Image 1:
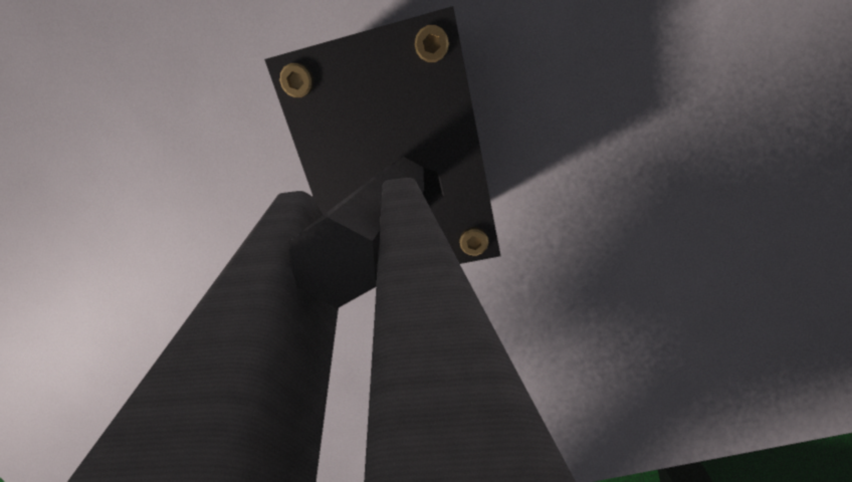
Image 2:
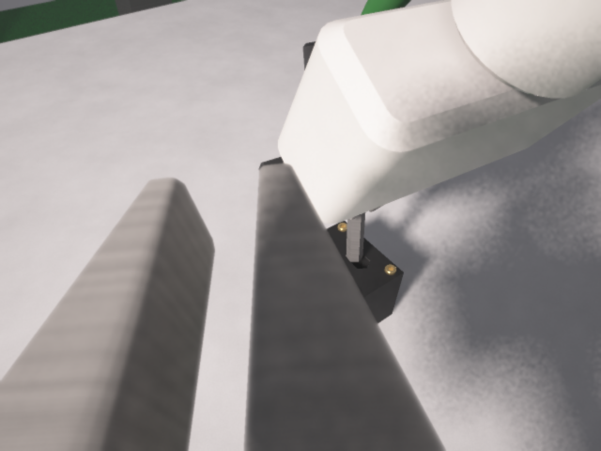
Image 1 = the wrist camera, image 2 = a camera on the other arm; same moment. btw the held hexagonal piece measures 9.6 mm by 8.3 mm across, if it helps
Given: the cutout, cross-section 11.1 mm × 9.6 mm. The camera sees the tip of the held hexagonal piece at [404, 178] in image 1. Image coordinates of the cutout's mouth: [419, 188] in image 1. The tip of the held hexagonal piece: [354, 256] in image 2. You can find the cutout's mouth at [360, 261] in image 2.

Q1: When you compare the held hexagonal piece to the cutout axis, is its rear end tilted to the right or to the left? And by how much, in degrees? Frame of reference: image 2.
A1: Left, 4.0°
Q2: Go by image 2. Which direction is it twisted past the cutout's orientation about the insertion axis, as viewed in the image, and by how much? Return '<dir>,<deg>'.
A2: clockwise,11.1
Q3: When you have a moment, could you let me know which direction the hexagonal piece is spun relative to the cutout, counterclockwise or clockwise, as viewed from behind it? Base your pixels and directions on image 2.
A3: Clockwise
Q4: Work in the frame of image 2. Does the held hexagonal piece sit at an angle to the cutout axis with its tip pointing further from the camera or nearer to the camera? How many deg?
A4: Nearer, 3.4°
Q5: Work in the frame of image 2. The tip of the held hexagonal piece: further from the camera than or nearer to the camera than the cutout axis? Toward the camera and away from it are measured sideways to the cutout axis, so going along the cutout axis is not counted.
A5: Further
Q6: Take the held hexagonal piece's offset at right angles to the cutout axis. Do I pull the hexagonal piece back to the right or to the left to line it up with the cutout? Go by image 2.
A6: right
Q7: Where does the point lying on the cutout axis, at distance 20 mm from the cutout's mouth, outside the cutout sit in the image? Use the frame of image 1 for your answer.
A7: [410, 218]
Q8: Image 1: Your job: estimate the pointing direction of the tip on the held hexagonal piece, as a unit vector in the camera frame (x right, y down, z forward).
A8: [0.09, -0.30, 0.95]
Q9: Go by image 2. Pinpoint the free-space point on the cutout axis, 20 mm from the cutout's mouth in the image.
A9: [364, 238]
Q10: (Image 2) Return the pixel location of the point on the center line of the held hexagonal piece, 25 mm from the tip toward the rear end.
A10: [355, 223]
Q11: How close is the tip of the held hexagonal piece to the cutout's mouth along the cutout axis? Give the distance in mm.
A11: 3 mm
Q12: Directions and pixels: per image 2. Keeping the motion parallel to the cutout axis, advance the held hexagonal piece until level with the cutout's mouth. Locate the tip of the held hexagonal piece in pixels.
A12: [353, 259]
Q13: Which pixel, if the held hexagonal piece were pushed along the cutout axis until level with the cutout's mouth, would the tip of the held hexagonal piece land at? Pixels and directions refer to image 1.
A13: [405, 175]
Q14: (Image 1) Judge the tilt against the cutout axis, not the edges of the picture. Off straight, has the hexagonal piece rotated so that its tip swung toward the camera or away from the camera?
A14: Away from the camera
